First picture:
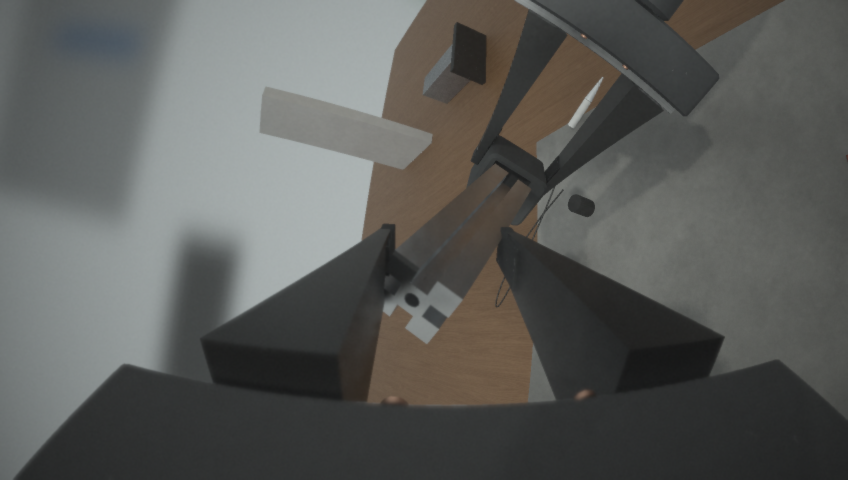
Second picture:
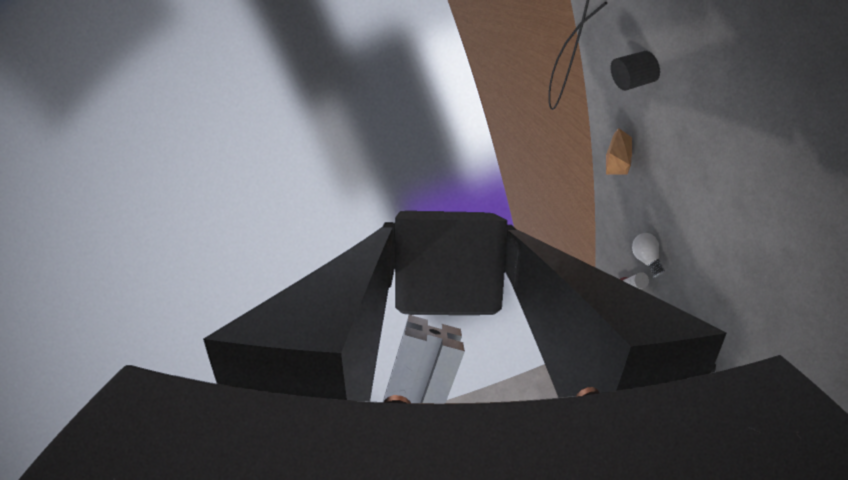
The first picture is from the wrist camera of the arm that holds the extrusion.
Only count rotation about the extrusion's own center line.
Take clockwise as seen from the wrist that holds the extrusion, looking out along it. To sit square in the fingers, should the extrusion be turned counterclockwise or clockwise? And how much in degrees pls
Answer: 25.7° counterclockwise

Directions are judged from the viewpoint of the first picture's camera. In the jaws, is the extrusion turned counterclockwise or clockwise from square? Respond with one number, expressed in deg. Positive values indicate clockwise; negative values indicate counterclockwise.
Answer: 25.7

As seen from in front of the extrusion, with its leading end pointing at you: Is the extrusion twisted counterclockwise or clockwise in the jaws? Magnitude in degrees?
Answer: 25.7° counterclockwise

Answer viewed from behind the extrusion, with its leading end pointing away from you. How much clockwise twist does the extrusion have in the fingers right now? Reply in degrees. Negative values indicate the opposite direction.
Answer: 25.7

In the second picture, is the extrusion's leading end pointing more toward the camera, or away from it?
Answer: toward
